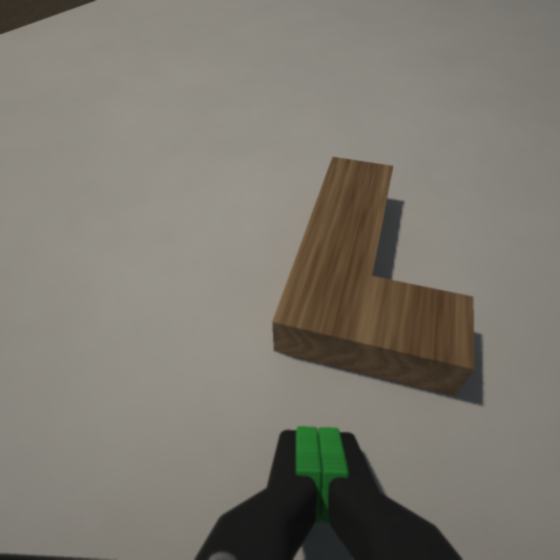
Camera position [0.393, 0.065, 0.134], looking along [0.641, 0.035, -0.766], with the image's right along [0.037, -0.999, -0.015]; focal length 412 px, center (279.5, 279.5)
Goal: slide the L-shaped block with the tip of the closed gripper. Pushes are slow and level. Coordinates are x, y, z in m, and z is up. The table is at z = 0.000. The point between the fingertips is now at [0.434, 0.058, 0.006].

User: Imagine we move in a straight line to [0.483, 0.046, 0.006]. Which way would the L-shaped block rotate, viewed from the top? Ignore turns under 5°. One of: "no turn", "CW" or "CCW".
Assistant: no turn
